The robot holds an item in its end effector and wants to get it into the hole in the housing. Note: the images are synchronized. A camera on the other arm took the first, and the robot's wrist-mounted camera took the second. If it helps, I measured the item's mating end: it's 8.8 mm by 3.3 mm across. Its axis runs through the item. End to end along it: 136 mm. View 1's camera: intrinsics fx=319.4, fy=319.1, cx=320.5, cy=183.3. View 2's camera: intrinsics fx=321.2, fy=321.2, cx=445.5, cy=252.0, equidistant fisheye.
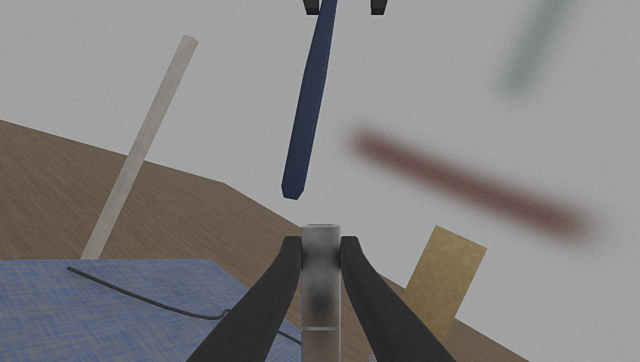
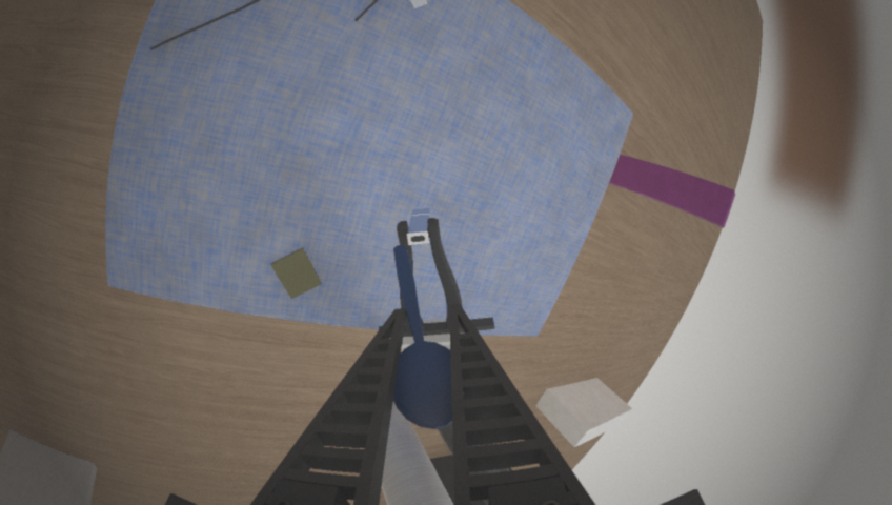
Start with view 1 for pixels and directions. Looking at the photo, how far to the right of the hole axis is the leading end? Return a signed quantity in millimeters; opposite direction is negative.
-11.5
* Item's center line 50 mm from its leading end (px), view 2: (407, 286)

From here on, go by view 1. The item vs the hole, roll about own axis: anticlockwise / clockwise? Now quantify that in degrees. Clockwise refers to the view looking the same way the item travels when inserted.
0°
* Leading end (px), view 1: (290, 198)
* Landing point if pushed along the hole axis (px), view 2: (401, 240)
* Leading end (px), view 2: (399, 246)
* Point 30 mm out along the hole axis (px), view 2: (414, 259)
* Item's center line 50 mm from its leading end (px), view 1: (316, 69)
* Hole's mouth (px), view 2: (417, 238)
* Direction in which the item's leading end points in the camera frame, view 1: [-0.19, 0.98, -0.02]

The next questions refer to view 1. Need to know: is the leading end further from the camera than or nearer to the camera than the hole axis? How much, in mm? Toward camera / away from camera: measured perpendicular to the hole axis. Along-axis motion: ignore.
Further, 0.7 mm
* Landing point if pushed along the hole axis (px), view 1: (290, 224)
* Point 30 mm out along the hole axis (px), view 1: (320, 145)
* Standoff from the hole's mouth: 9.8 mm

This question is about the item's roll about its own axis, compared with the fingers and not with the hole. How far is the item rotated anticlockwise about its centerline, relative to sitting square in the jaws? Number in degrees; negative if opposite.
0
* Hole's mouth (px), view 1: (320, 224)

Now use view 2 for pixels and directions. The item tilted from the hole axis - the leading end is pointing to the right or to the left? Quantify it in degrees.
Left, 11°

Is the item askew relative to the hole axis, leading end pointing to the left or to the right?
Left

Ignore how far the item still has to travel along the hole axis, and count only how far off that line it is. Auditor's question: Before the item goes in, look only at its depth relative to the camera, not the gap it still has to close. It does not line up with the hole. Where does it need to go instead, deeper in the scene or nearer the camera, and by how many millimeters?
Nearer the camera, 3.7 mm

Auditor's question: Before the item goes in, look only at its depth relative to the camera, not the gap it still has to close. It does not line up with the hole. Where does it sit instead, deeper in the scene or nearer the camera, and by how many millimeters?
Deeper in the scene, 3.7 mm
